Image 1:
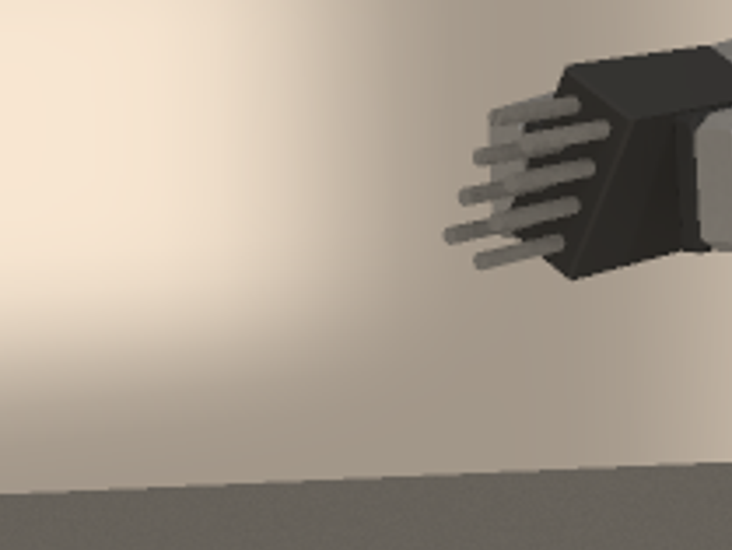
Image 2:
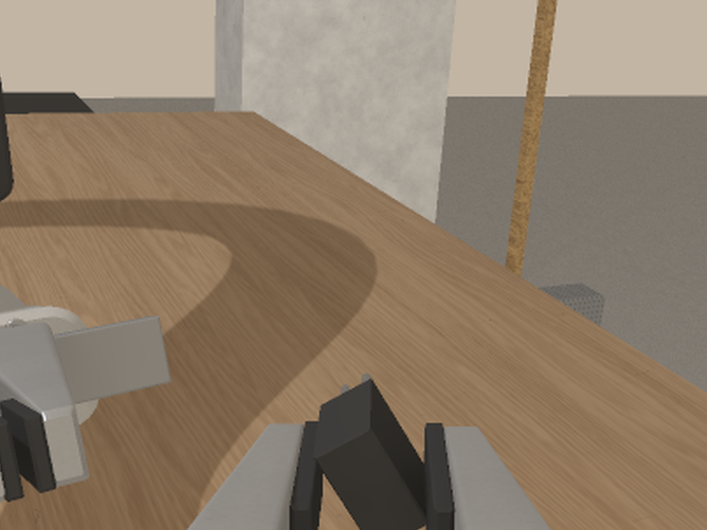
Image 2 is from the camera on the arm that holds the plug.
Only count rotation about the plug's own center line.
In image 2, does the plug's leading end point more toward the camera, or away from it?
away
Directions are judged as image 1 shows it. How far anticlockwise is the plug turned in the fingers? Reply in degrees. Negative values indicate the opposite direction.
-31
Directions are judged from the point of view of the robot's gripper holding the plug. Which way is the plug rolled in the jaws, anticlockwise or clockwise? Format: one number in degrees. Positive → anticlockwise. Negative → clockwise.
31
